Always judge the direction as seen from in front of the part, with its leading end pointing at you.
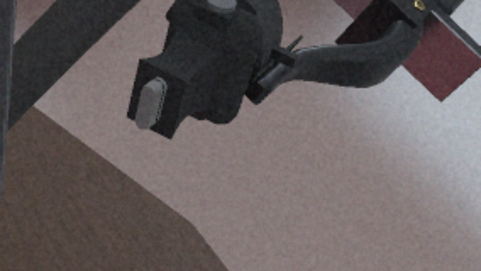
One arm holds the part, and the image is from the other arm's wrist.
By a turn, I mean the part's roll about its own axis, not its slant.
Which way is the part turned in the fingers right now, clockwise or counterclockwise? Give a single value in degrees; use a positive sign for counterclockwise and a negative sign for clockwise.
+21
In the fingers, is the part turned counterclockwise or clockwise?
counterclockwise
